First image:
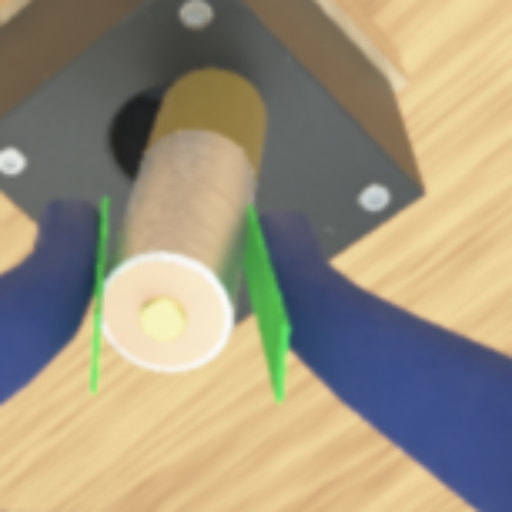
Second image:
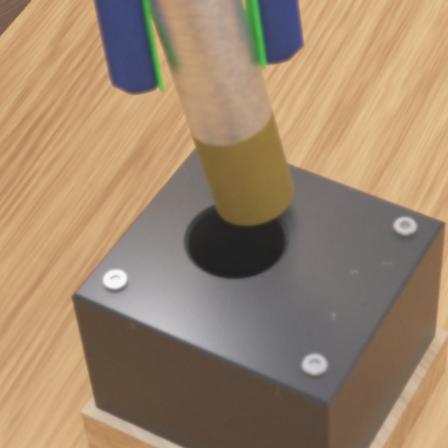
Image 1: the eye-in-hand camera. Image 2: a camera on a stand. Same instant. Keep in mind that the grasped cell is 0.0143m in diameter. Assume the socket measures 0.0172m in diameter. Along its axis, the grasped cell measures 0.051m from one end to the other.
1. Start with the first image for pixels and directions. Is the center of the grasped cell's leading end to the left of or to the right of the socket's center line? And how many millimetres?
Right, 5.9 mm

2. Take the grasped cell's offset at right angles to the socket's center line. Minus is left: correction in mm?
-5.9 mm

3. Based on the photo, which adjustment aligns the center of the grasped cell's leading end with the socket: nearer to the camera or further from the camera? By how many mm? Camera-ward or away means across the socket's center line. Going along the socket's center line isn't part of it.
Further, 5.3 mm

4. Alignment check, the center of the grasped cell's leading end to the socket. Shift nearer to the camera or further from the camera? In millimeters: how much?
Further, 5.3 mm

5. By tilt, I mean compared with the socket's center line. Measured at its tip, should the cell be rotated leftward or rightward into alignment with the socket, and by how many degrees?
Leftward, 8°

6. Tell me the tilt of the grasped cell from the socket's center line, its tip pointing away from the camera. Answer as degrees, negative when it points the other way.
6

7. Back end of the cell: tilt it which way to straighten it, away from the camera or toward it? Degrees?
Away from the camera, 6°
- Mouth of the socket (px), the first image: [172, 142]
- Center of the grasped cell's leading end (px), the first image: [213, 116]
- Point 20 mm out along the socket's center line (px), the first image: [175, 225]
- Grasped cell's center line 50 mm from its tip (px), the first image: [163, 315]
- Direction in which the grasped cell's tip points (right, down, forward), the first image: [0.16, -0.38, 0.91]
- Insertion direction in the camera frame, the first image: [0.01, -0.47, 0.88]
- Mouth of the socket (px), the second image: [236, 238]
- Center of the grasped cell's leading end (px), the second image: [255, 197]
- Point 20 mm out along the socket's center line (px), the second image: [230, 158]
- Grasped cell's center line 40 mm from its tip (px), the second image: [200, 19]
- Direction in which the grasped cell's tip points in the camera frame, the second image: [0.18, 0.69, 0.70]
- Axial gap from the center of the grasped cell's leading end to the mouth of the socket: 2.7 mm
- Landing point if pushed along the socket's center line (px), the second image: [255, 208]
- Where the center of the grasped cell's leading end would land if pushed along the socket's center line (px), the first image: [212, 106]

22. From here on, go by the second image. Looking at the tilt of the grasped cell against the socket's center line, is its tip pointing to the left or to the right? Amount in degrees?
Right, 10°

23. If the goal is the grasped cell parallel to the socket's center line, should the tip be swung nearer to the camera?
No

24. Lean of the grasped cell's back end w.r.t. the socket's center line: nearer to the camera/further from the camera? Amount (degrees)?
Further, 3°
